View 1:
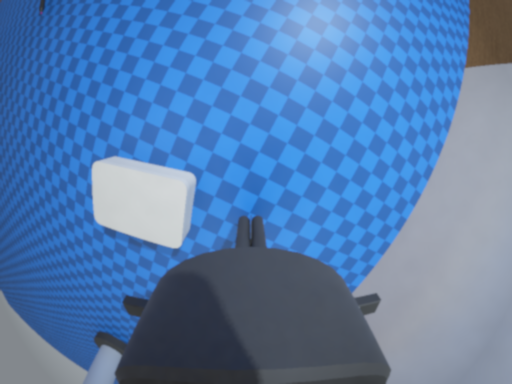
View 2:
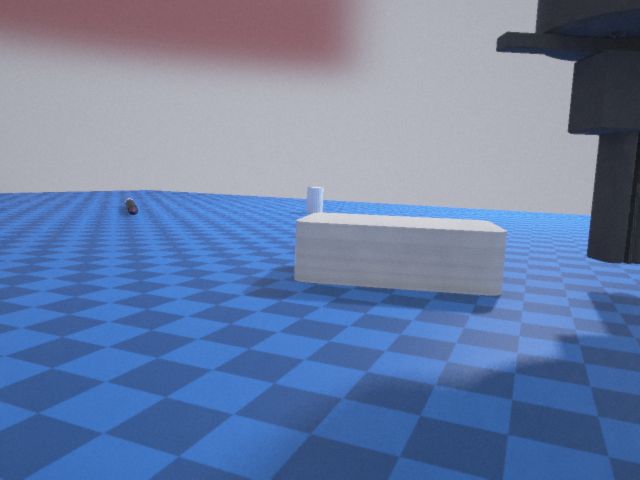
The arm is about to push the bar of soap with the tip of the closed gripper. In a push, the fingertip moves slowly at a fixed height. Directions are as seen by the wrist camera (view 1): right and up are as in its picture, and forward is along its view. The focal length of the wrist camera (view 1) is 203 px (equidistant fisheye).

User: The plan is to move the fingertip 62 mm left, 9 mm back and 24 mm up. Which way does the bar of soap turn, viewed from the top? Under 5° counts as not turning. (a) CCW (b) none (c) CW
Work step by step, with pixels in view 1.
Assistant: The push goes from (250, 225) to (171, 194).
In view 1, it goes mostly left.
The center of mass is at (140, 199).
The push's line passes above the center of mass.
Pushing left, above the center of mass, turns it counterclockwise.
Answer: a
